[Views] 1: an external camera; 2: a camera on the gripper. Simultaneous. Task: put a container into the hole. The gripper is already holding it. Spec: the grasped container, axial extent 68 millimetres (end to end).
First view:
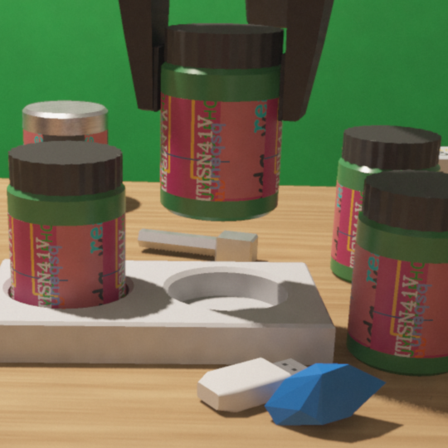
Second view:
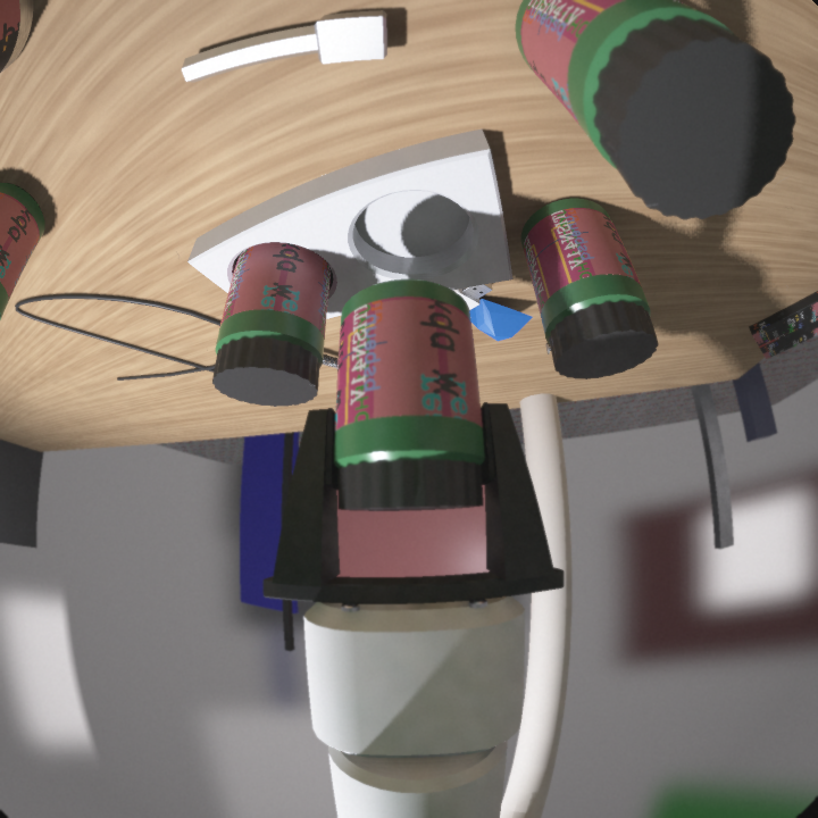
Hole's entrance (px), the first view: (227, 287)
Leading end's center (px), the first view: (218, 206)
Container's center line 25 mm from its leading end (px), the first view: (220, 144)
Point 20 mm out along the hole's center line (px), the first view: (229, 240)
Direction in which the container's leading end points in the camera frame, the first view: [-0.02, 0.93, 0.37]
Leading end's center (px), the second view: (405, 314)
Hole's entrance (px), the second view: (413, 240)
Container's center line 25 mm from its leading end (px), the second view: (407, 377)
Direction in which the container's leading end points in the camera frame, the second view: [-0.02, -0.95, 0.32]
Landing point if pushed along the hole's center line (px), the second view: (403, 246)
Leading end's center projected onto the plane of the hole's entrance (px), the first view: (215, 288)
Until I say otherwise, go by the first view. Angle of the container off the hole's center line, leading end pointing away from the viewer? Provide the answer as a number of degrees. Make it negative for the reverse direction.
0
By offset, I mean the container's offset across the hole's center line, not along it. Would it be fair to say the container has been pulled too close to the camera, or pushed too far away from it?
pulled
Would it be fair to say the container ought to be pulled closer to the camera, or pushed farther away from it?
pushed
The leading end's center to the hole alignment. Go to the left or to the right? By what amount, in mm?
5 mm right
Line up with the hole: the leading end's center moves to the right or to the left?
Right
